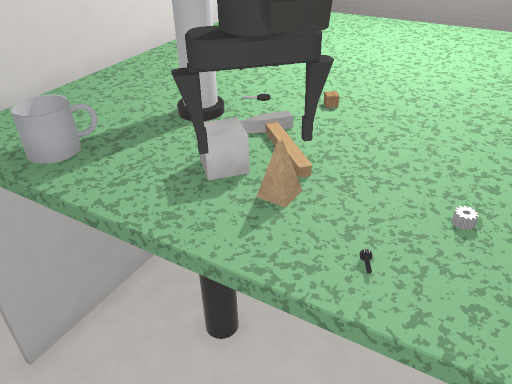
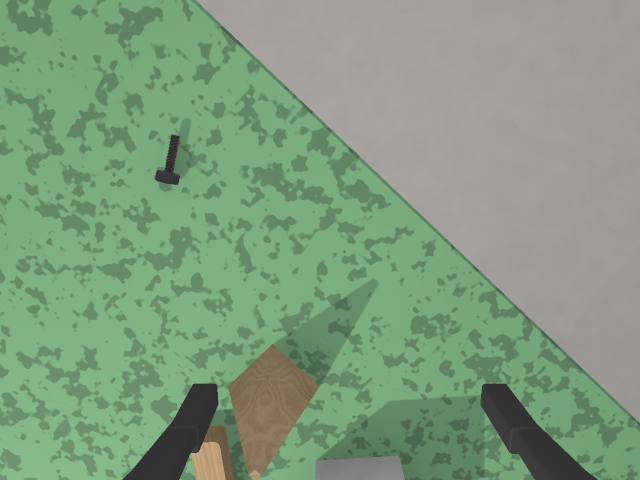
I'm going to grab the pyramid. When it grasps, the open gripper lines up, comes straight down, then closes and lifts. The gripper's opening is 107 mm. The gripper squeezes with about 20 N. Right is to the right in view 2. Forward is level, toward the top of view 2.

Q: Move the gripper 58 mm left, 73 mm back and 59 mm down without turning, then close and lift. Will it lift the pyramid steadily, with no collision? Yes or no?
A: Yes

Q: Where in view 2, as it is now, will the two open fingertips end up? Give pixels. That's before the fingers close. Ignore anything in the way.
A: (151, 445) and (334, 446)

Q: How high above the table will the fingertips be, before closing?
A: 64 mm
